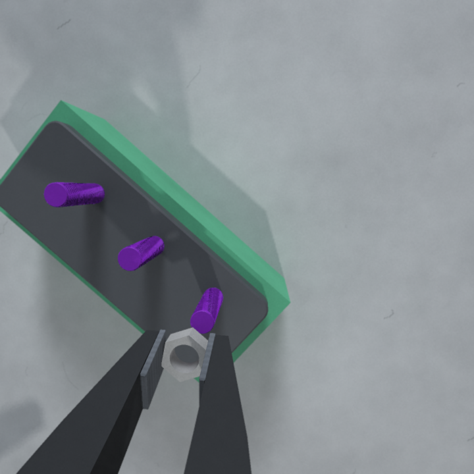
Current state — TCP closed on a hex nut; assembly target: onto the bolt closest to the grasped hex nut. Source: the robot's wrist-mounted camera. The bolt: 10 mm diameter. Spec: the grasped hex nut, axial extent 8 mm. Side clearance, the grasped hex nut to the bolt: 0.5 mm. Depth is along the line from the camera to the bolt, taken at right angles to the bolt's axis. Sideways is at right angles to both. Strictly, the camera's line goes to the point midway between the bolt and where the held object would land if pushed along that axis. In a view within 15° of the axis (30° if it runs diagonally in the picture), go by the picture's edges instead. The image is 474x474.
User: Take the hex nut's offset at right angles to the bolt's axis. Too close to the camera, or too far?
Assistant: Too far.
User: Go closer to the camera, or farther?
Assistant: Closer.
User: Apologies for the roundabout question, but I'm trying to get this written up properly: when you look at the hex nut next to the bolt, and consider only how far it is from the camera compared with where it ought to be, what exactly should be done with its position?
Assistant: Move it closer to the camera
